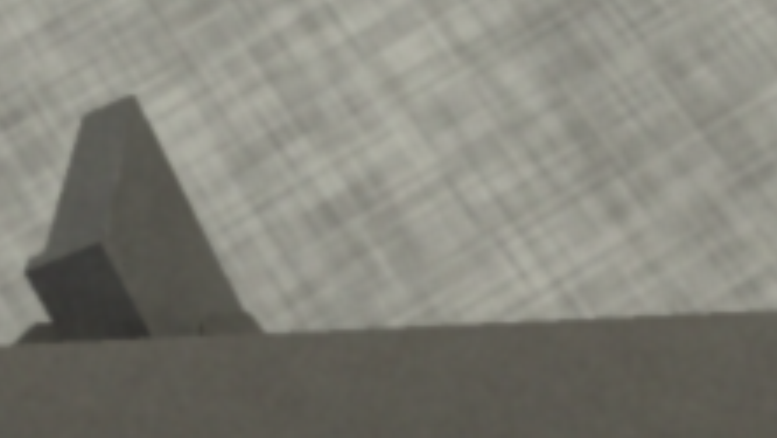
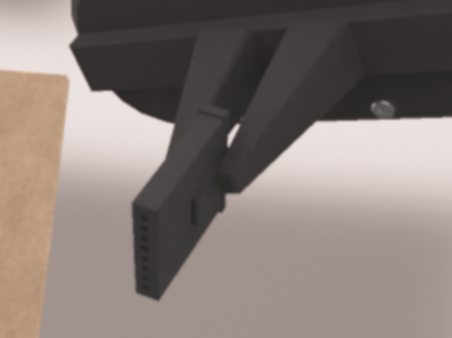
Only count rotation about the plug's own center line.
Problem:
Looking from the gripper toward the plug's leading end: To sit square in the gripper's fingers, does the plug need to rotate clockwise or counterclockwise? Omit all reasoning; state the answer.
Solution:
Clockwise
